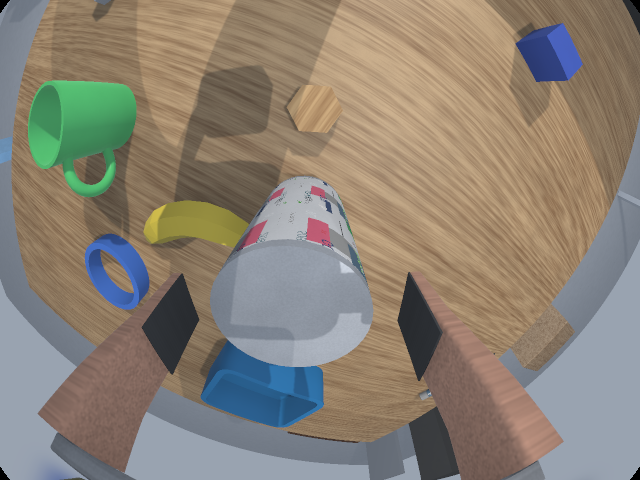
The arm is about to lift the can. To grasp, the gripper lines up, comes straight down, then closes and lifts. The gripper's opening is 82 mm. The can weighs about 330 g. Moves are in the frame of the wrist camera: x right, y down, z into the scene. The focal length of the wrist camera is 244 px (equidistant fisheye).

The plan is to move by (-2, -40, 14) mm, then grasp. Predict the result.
It slips out as the fingers close.

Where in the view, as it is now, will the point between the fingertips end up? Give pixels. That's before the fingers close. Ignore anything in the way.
(291, 198)

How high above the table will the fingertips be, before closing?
94 mm
